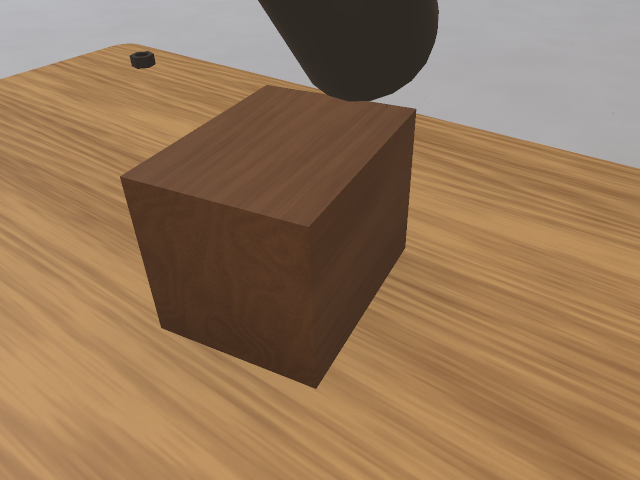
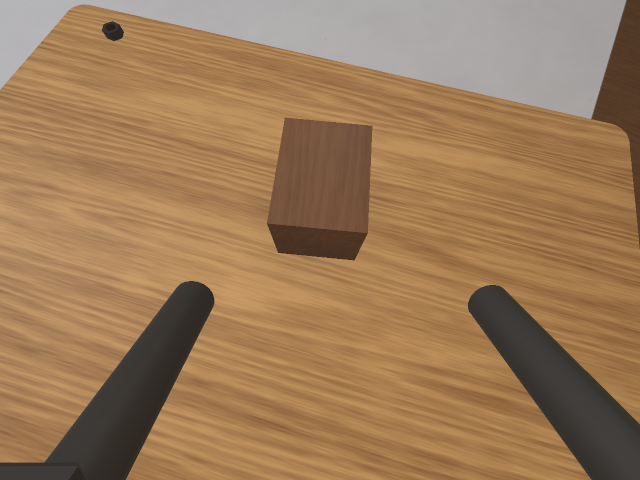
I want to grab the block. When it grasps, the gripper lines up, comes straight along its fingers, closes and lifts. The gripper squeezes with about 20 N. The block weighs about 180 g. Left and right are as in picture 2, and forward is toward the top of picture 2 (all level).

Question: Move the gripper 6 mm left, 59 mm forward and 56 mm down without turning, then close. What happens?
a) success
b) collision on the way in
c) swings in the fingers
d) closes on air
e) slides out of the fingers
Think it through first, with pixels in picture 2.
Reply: Open fingertips: [246, 211] and [393, 213]
Their height above the table: 64 mm
Way in: clear.
The fingers overlap it by 2 mm from their tips.
They meet a corner or a slope.
That's too steep for friction to hold.
Answer: e

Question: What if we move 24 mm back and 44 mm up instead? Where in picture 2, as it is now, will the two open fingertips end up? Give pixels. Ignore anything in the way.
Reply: [123, 390] and [605, 393]

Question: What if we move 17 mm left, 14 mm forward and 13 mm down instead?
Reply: [186, 265] and [403, 268]

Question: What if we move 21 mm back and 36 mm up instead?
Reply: [150, 368] and [564, 371]

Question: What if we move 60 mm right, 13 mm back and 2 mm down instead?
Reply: [386, 335] and [638, 337]
